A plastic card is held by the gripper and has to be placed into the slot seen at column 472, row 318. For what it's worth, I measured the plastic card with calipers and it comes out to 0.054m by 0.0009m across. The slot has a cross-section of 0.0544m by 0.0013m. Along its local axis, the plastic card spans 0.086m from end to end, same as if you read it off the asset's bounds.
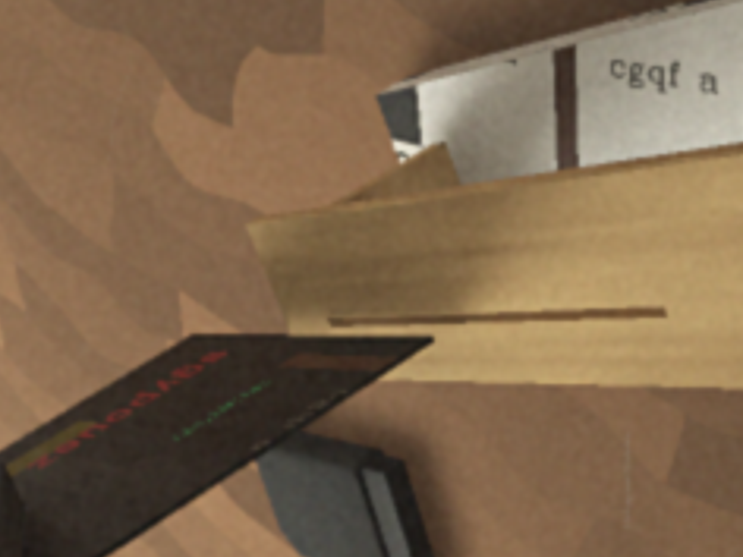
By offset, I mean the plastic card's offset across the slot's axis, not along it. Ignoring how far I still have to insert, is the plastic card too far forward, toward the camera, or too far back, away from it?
It's too far back.
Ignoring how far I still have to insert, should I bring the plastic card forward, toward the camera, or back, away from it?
I should bring it forward.
